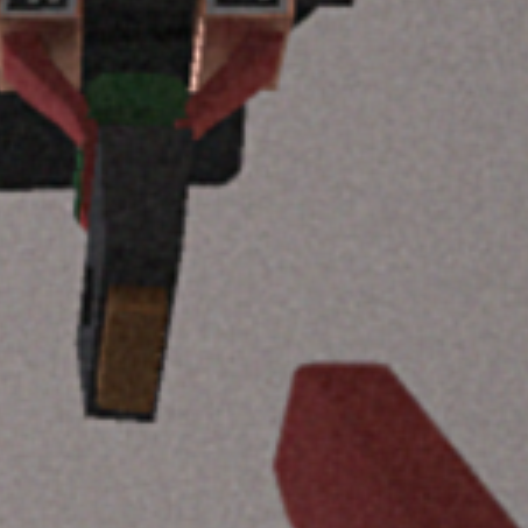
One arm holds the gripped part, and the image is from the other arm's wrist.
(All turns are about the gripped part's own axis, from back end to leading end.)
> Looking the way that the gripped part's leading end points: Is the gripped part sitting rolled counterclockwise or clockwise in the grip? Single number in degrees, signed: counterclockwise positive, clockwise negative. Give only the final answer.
+3
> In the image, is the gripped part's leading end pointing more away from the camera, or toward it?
Toward
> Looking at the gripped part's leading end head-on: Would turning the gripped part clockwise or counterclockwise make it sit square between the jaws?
Counterclockwise
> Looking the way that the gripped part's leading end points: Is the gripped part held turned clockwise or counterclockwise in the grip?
Counterclockwise
